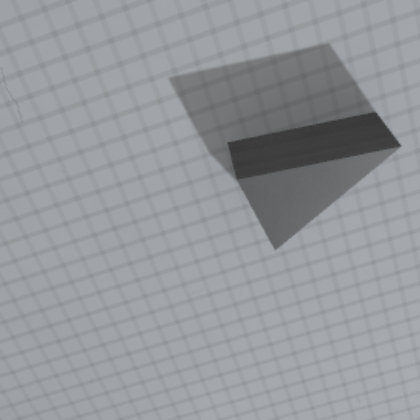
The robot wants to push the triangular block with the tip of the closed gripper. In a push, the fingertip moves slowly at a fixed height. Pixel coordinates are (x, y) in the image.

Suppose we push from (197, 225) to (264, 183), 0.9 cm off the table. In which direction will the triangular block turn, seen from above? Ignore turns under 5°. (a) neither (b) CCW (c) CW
a
